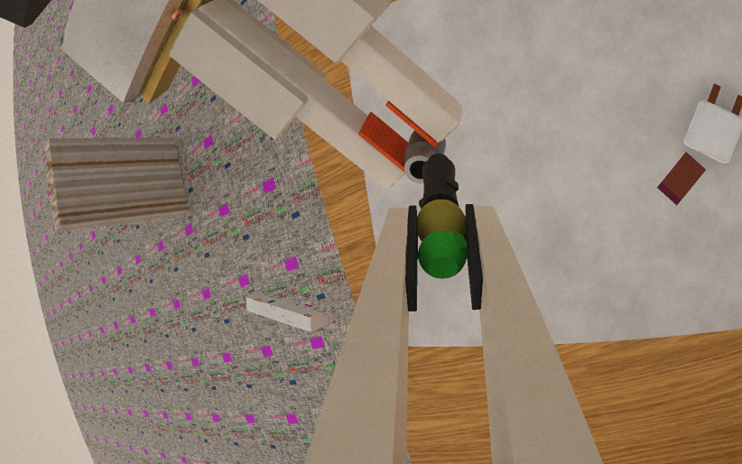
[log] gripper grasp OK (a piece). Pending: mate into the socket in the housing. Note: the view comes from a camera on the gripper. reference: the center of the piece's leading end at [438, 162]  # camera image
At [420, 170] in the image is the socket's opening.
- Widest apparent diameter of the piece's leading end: 21 px
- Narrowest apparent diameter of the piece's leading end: 18 px
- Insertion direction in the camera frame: [0.12, -0.59, 0.80]
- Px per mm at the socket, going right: 2.6
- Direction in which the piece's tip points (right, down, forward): [-0.01, -0.59, 0.81]
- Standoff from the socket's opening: 2.8 mm
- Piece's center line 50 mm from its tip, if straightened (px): [419, 250]
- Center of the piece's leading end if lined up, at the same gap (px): [419, 173]
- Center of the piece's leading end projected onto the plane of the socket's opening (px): [439, 158]
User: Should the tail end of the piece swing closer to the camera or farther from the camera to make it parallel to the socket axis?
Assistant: Farther
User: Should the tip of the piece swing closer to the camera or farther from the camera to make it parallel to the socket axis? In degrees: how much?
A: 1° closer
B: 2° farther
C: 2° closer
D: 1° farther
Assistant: C
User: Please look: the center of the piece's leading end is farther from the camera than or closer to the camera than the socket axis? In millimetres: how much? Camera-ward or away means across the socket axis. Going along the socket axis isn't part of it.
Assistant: Closer, 7.0 mm
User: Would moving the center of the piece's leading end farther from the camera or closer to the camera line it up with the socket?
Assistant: Farther
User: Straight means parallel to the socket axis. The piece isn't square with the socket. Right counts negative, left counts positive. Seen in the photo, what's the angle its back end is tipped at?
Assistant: -7°
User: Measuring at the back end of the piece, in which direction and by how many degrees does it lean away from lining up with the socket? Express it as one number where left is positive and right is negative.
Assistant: -7°
